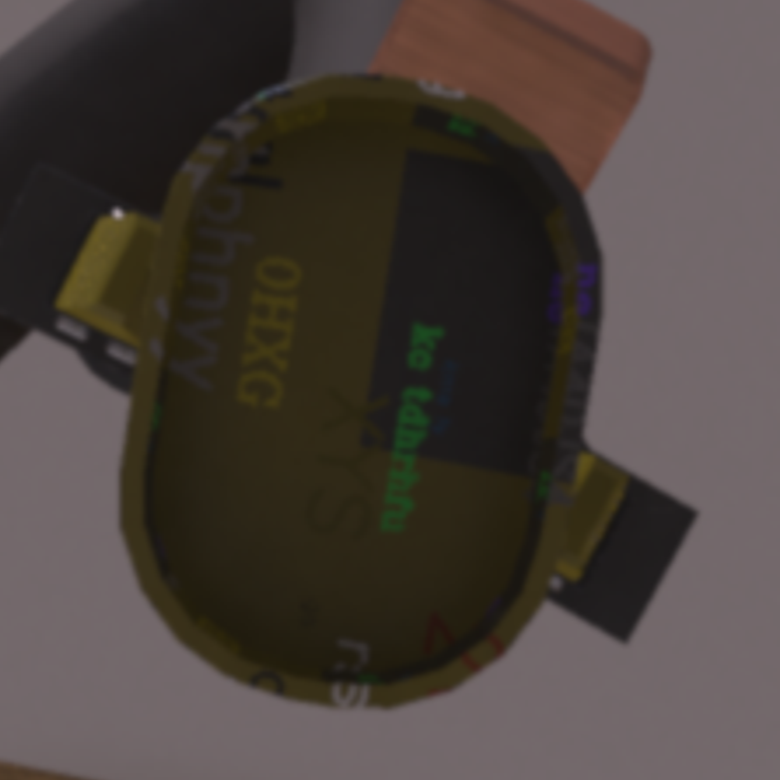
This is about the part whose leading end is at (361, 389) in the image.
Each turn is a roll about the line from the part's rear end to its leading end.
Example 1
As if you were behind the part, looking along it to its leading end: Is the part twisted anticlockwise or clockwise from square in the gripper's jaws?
clockwise
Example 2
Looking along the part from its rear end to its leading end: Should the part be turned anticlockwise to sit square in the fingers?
yes
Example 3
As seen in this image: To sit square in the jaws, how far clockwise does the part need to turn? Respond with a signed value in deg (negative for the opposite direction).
18
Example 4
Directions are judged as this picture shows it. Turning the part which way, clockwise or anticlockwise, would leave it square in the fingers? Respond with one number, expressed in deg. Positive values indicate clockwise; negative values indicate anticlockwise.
18
